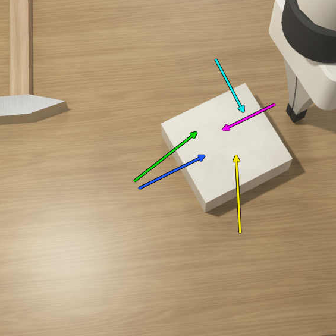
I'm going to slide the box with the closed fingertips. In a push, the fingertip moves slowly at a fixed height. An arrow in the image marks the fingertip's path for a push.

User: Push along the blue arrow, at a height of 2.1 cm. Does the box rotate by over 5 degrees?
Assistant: No.

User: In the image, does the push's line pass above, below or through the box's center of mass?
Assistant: Through it

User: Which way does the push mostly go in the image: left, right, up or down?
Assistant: right
